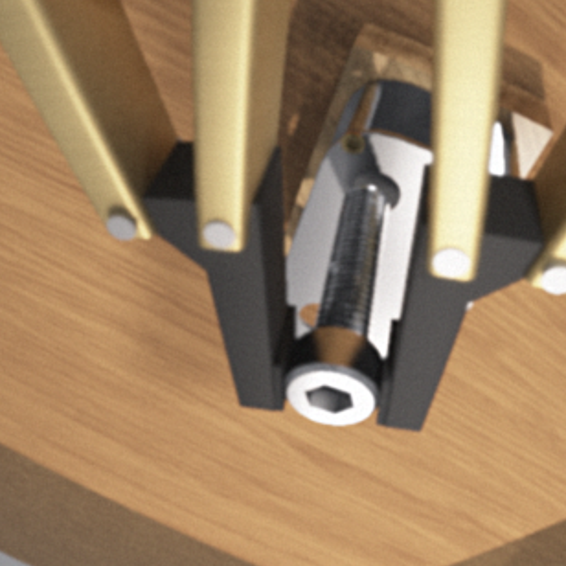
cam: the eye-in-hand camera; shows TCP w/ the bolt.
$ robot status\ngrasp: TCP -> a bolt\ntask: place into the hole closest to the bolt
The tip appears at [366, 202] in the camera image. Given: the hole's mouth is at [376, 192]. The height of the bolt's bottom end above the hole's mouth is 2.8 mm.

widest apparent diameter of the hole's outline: 50 px
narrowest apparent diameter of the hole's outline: 41 px
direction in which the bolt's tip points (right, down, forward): [0.16, -0.82, 0.55]
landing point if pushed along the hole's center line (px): [367, 196]
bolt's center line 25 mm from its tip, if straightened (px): [349, 262]
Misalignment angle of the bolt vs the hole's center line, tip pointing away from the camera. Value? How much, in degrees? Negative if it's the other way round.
-3
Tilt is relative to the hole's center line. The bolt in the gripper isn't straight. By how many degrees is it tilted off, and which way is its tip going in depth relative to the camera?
3°, tip toward the camera
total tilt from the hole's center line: 4 deg
